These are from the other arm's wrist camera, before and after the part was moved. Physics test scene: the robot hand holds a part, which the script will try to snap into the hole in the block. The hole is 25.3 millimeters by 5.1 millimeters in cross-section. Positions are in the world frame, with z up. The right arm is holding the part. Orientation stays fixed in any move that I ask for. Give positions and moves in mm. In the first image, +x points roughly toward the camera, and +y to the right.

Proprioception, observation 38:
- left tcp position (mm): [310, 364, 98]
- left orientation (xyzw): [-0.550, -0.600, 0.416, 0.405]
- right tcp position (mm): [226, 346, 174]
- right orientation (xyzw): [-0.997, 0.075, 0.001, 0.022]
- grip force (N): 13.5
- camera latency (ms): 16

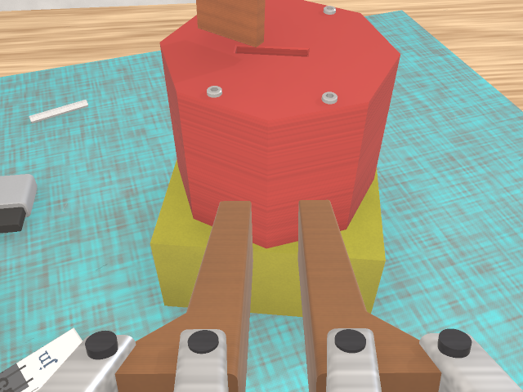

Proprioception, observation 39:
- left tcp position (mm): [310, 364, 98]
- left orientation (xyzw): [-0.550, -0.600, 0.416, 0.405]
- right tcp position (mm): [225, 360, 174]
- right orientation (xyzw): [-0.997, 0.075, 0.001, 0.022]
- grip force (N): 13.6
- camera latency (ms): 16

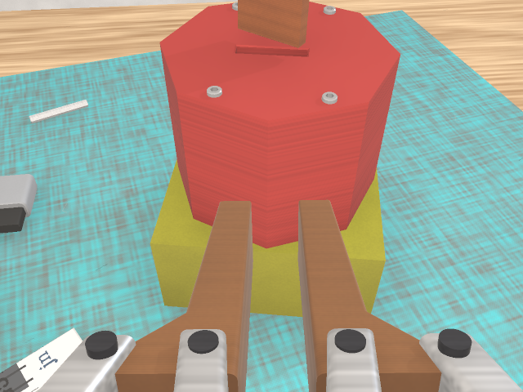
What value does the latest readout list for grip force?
13.6 N
